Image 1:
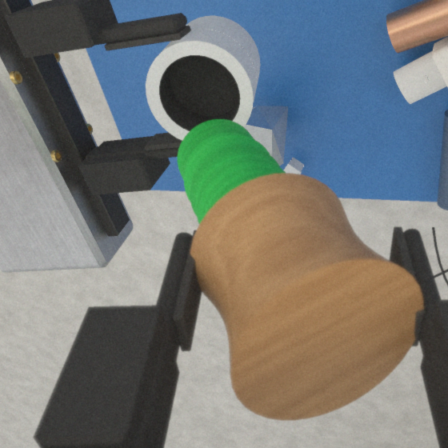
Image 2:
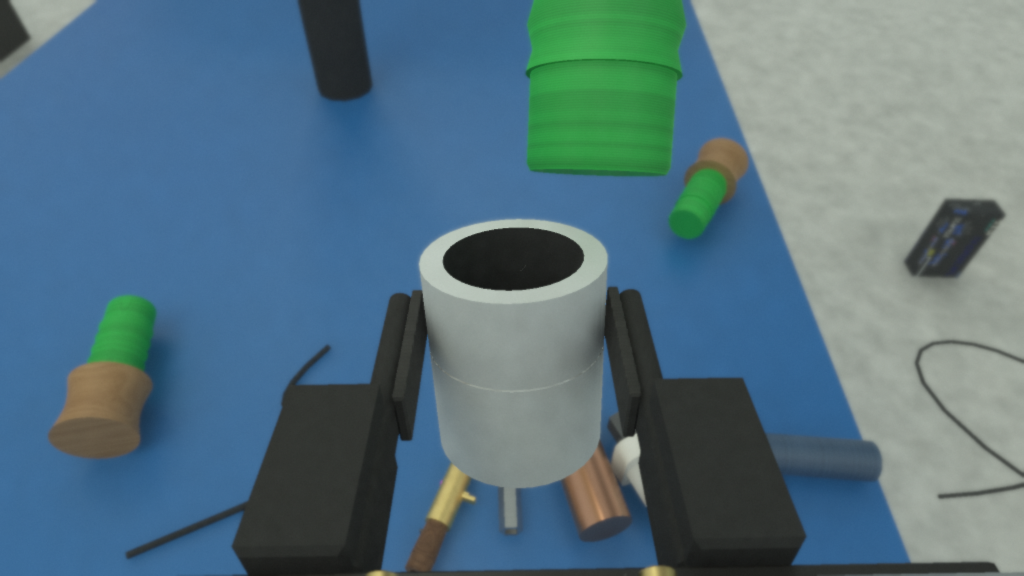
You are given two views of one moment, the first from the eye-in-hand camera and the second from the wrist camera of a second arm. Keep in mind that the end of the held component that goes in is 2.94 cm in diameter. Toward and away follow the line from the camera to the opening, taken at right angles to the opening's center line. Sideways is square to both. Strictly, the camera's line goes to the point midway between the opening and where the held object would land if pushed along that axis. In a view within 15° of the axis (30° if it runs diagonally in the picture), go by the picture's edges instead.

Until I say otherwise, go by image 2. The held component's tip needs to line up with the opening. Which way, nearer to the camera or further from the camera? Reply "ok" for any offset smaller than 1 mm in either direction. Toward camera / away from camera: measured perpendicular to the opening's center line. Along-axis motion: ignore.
nearer
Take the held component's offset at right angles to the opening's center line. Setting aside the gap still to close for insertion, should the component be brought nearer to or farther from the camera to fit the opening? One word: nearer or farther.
nearer
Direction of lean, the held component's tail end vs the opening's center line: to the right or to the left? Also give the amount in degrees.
right, 3°
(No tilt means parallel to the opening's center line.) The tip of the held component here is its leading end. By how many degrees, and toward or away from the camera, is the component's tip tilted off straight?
21 degrees, toward the camera.
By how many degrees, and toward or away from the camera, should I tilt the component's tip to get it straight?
21 degrees, away from the camera.
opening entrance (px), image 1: (199, 96)
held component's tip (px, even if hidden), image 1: (216, 155)
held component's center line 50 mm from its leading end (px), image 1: (259, 224)
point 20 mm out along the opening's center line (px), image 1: (190, 115)
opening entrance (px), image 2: (513, 255)
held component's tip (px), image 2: (597, 173)
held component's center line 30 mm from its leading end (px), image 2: (605, 20)
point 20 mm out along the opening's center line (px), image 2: (509, 165)
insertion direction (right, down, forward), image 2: [0.03, 0.88, 0.48]
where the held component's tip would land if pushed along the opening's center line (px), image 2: (595, 245)
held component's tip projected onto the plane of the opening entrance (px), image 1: (222, 138)
